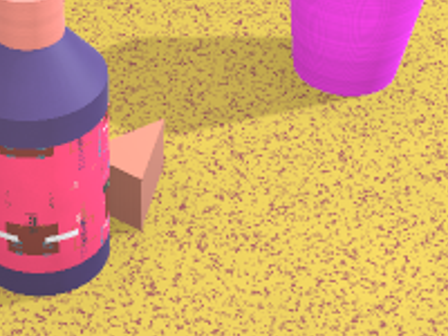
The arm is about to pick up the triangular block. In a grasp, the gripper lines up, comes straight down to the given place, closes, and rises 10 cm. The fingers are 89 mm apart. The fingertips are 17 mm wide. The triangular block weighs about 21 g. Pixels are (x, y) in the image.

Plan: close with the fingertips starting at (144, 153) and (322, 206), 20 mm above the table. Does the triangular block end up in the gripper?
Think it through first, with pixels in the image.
Way in: a finger hits the triangular block at (120, 137).
Answer: No
